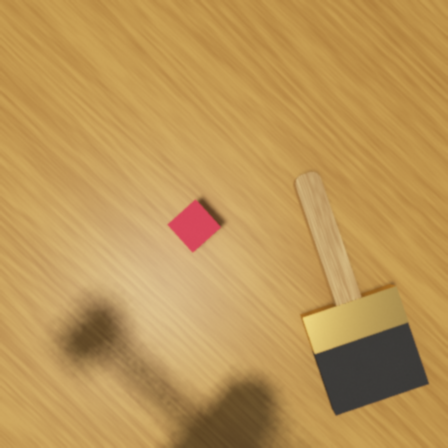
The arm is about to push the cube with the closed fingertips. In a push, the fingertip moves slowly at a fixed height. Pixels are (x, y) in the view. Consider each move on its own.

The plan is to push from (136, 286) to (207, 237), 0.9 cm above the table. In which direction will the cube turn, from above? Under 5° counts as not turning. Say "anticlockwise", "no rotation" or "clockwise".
anticlockwise

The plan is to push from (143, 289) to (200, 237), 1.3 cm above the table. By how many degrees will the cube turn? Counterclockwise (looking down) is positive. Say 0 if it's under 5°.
44

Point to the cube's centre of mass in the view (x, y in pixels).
(195, 226)
